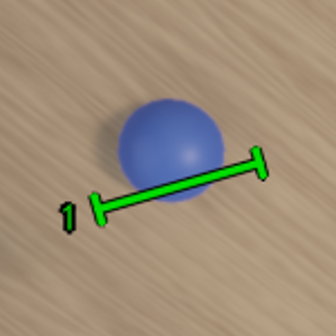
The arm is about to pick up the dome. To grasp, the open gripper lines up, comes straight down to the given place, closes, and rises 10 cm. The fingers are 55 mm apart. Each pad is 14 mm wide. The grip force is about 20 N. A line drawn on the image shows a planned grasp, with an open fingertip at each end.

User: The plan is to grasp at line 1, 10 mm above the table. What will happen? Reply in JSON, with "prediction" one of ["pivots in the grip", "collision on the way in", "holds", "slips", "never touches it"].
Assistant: {"prediction": "slips"}
